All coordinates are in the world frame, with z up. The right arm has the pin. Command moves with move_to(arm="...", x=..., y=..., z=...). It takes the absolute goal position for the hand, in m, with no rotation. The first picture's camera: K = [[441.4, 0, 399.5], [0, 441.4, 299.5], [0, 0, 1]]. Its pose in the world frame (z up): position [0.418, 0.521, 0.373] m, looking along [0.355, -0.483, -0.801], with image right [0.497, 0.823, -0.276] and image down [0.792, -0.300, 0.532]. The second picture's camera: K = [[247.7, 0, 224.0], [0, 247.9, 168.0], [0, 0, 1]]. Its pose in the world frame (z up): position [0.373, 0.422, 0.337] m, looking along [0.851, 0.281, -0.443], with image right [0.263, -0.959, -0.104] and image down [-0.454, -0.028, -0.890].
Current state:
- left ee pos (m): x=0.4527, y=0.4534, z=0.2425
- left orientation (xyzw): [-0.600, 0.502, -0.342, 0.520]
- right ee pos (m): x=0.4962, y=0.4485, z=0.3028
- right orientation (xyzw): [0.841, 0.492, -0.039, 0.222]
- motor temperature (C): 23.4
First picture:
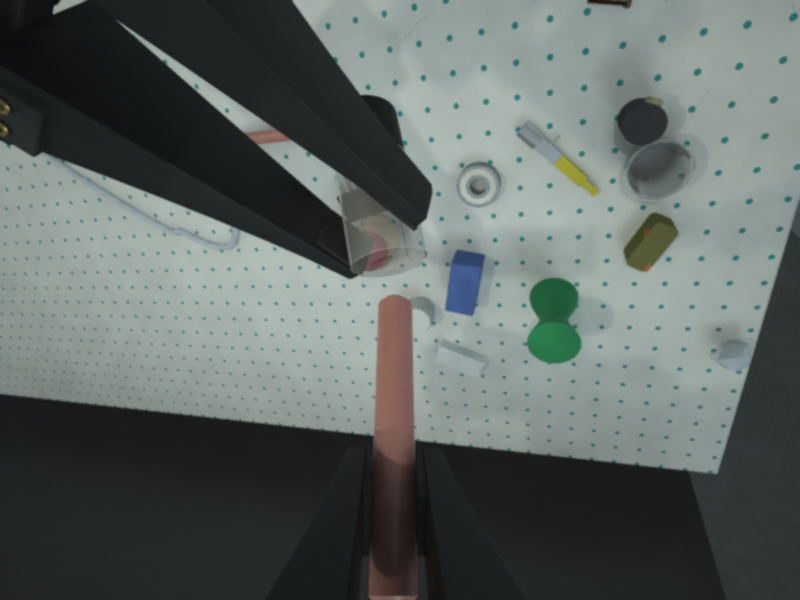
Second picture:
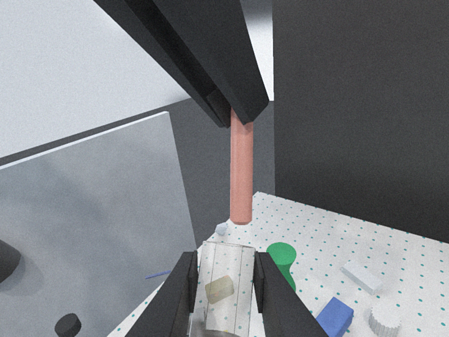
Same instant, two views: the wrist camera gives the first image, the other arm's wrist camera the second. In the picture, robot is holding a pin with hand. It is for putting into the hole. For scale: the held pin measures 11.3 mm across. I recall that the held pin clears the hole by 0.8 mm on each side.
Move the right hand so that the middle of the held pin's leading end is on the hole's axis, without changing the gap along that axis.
move_to(arm="right", x=0.4928, y=0.4520, z=0.3066)
